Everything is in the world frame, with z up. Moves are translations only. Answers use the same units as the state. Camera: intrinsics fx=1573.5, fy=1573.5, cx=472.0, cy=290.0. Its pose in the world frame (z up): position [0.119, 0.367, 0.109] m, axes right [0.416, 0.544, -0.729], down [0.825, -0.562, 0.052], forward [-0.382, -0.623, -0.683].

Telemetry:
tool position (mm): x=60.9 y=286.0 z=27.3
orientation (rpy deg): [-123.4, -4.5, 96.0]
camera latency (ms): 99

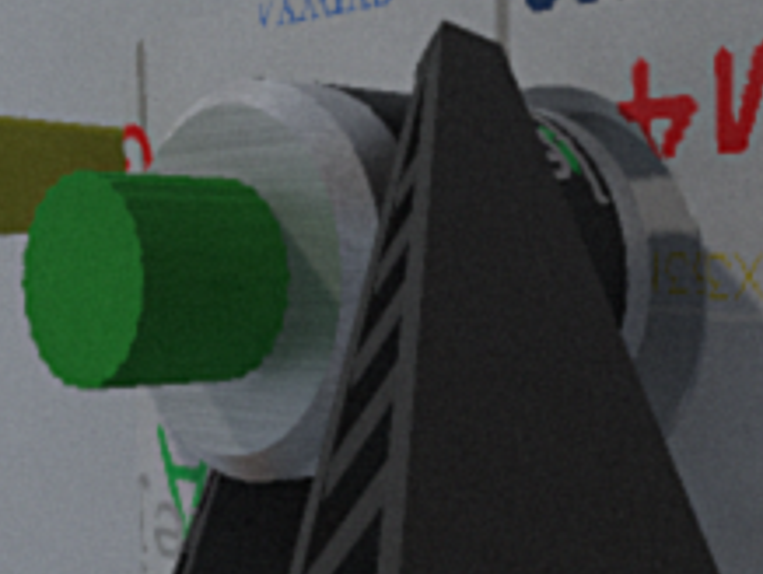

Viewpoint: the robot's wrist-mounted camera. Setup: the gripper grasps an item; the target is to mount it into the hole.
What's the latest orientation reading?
[-123.4, -4.5, 96.0]
